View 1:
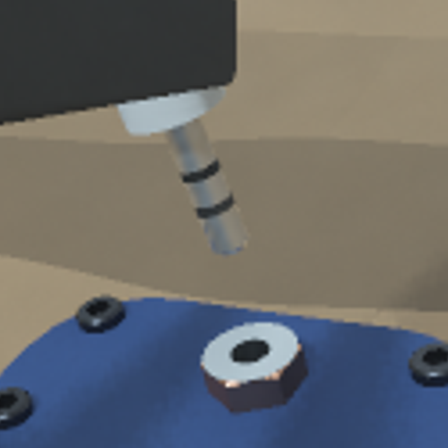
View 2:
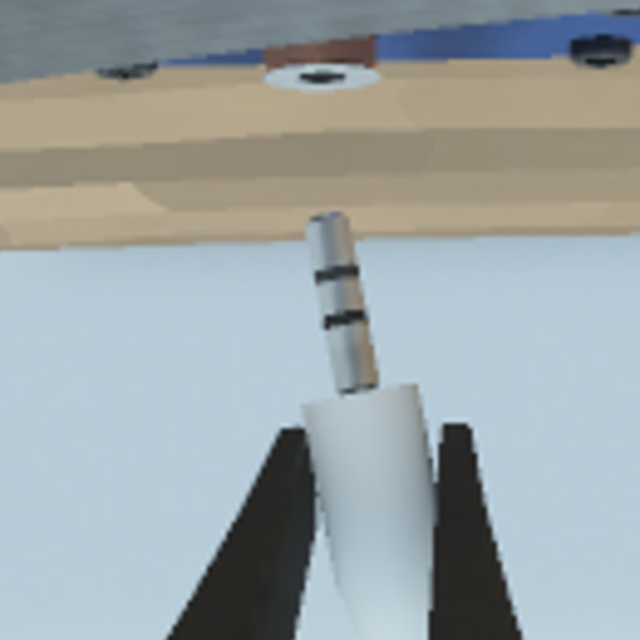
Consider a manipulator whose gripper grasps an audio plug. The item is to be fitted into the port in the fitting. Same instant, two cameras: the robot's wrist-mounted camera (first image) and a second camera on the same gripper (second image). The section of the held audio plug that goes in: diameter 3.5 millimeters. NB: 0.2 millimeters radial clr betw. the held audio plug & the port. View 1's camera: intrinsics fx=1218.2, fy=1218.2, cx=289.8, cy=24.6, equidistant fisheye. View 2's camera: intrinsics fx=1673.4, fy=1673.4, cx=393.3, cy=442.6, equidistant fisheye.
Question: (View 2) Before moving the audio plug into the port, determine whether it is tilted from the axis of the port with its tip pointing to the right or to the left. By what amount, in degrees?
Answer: 9.6 degrees left
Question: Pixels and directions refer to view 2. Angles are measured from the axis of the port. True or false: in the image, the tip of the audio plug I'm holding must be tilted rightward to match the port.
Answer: True
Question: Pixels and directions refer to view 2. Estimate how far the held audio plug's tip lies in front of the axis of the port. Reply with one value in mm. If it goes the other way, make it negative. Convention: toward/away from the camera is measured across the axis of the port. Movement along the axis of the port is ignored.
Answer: -1.4
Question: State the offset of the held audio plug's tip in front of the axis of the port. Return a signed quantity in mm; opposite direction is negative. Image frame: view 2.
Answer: -1.4
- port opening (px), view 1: (250, 351)
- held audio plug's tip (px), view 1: (232, 248)
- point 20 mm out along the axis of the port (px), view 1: (201, 165)
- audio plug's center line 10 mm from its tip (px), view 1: (192, 150)
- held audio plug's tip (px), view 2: (325, 215)
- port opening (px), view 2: (321, 77)
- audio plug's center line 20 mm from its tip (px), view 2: (374, 471)
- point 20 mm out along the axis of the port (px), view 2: (326, 335)
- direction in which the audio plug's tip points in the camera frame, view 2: [-0.19, -0.98, 0.00]
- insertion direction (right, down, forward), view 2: [-0.02, -1.00, 0.00]
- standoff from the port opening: 10.7 mm
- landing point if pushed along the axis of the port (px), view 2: (322, 81)
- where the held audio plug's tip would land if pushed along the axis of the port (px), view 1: (256, 343)
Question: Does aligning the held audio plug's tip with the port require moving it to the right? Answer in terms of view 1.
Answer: no
